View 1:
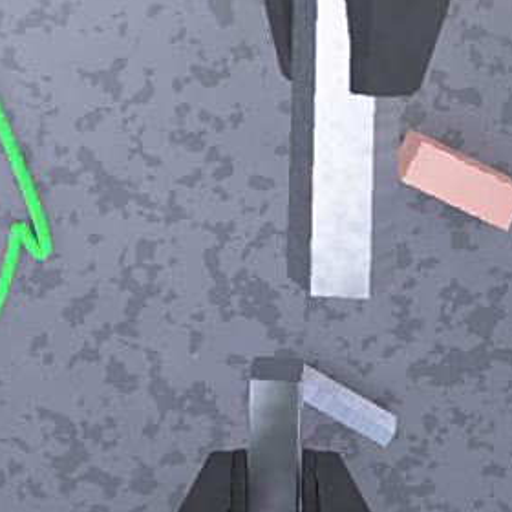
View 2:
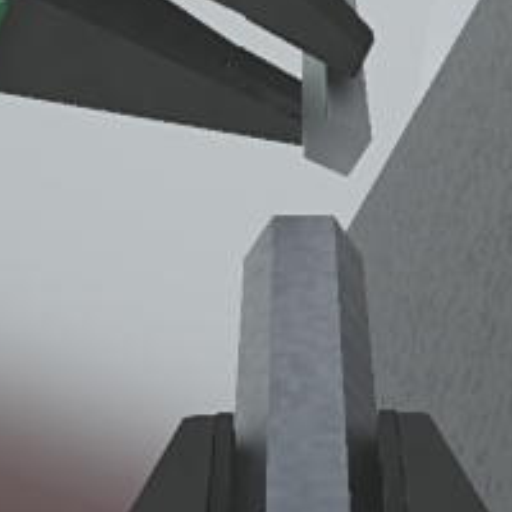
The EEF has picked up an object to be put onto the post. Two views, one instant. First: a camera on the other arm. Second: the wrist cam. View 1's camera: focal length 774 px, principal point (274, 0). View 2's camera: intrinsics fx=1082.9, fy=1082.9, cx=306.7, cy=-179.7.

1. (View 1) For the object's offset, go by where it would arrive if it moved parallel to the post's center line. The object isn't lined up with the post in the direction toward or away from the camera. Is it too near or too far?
Too near
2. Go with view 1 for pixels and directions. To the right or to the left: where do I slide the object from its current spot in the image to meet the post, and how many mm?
To the left, 7 mm
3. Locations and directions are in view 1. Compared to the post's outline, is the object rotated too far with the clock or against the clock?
with
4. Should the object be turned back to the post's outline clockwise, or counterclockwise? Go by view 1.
counterclockwise
